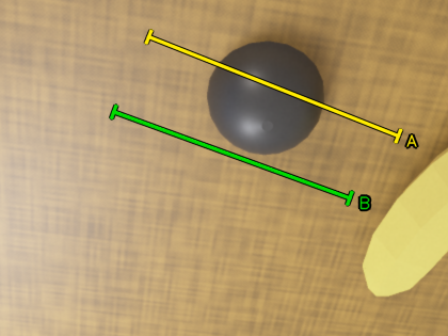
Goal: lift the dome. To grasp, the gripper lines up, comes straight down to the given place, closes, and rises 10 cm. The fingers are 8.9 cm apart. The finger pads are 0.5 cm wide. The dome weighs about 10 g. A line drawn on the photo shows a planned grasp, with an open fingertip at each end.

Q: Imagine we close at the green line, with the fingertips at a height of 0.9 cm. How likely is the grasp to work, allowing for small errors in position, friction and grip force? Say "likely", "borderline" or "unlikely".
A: unlikely
